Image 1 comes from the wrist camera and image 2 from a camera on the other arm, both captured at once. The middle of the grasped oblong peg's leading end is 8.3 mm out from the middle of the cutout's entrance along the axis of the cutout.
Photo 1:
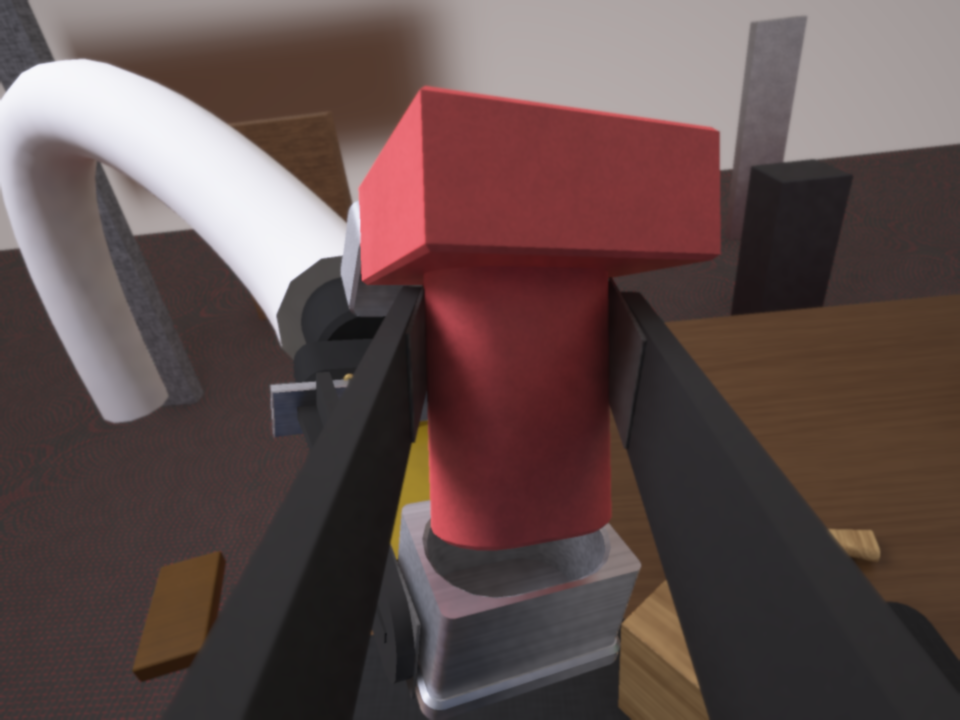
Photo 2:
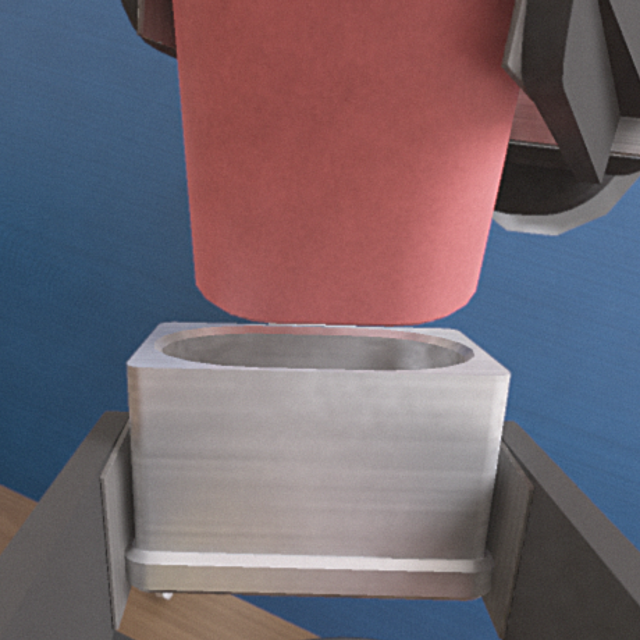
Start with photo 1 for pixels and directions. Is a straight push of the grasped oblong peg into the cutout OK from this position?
Not yet. Swing the grasped oblong peg's rear end 12.8° right and 21.7° towards the camera, pivoting on its tip. Shift the grasped oblong peg 5.3 mm away from the camera. Then push it straight in.

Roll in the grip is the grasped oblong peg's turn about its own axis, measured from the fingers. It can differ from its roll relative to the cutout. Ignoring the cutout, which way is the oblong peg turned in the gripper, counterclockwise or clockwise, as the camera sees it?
It's turned counterclockwise in the gripper.

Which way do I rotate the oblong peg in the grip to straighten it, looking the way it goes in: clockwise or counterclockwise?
clockwise

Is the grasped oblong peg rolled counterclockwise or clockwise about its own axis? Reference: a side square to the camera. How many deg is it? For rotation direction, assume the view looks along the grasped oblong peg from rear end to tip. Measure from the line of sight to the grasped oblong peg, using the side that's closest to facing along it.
25.3° counterclockwise
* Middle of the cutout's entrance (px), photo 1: [518, 536]
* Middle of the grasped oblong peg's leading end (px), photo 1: [522, 524]
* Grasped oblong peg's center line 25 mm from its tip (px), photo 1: [519, 405]
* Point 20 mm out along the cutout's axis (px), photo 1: [533, 464]
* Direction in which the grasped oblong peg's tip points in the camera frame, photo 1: [0.03, 1.00, 0.05]
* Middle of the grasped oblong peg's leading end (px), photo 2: [333, 279]
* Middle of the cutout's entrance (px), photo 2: [313, 345]
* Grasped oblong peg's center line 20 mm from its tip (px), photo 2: [343, 131]
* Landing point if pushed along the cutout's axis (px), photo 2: [330, 339]
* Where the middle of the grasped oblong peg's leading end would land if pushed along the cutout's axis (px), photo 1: [516, 553]
